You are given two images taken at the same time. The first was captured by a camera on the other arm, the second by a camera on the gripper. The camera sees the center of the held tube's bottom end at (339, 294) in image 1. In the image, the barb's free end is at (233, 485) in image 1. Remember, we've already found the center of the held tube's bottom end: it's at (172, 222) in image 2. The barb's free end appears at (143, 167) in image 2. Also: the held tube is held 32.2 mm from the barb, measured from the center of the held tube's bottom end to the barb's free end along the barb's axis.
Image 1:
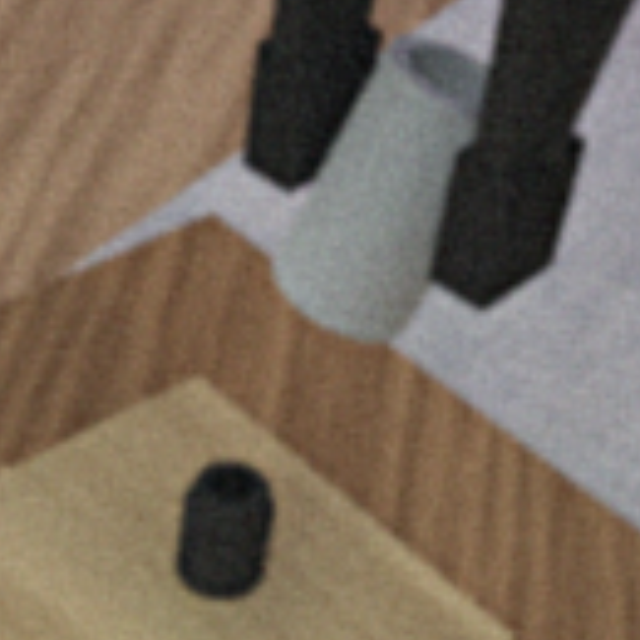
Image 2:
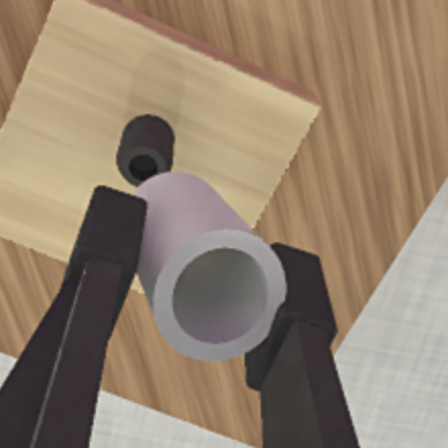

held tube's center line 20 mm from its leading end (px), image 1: (416, 160)
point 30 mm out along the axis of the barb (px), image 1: (263, 308)
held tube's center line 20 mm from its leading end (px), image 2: (200, 265)
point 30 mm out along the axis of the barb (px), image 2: (130, 239)
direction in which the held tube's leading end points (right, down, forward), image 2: [-0.25, -0.12, 0.96]
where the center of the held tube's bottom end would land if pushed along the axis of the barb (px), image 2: (178, 147)
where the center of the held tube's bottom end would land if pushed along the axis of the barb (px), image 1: (300, 484)

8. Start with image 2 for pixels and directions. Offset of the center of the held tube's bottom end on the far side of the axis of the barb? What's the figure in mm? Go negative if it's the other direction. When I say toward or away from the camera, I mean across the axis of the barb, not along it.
-5.8

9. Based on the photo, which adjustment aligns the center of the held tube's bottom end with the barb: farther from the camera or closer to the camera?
farther

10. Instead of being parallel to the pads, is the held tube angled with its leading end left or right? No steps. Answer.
left

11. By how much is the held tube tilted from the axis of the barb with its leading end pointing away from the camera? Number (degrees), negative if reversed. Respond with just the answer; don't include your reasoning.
13

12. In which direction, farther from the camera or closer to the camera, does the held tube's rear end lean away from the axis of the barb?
closer

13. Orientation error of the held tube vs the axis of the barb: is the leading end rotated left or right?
left
